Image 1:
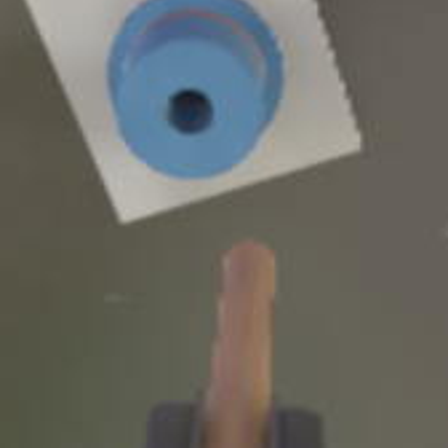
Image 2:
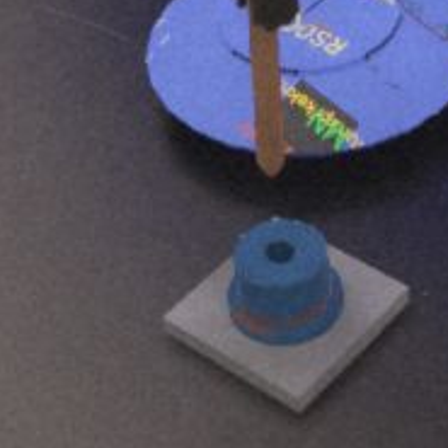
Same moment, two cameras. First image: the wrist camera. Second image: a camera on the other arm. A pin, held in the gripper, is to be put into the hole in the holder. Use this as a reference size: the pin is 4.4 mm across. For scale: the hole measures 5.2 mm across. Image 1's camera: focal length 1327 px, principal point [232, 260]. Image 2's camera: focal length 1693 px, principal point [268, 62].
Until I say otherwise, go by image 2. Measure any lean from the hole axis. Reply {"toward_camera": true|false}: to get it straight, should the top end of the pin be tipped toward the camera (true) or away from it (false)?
{"toward_camera": true}
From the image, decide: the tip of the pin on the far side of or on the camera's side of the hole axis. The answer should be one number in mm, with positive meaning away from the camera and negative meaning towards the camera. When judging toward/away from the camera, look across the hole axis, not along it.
-7.8
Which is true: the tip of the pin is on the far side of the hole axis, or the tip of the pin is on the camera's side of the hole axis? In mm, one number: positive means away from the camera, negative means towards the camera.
-7.8
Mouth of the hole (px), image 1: [189, 112]
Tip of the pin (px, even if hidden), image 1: [250, 250]
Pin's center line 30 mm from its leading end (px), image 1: [236, 427]
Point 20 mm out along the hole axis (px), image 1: [176, 191]
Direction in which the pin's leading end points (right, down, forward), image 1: [0.04, -0.42, 0.91]
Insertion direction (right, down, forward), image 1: [0.03, -0.47, 0.88]
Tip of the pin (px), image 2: [271, 172]
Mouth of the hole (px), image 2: [280, 251]
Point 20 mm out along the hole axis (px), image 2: [270, 164]
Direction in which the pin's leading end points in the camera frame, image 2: [0.04, 0.80, 0.60]
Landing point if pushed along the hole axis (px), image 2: [284, 284]
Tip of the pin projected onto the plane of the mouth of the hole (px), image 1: [255, 141]
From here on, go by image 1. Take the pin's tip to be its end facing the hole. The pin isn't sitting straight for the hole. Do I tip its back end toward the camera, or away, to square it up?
Away
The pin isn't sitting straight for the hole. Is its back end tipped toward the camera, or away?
Toward
